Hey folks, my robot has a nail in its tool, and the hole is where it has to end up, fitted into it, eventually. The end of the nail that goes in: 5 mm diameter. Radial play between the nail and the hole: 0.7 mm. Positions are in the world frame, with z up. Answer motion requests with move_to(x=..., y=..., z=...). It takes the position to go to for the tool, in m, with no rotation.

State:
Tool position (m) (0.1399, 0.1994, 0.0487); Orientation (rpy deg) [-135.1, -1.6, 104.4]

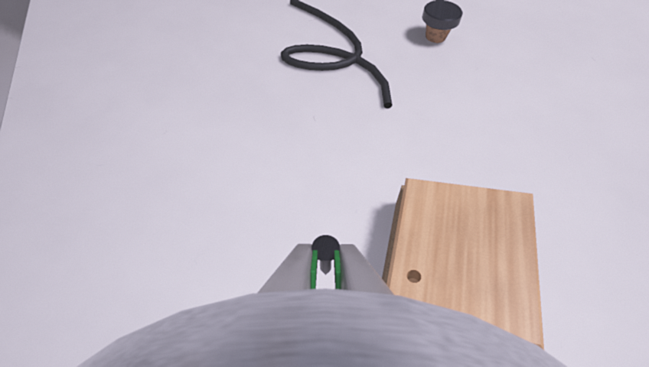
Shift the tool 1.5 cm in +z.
move_to(x=0.1399, y=0.1994, z=0.0637)

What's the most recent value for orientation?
[-135.1, -1.6, 104.4]
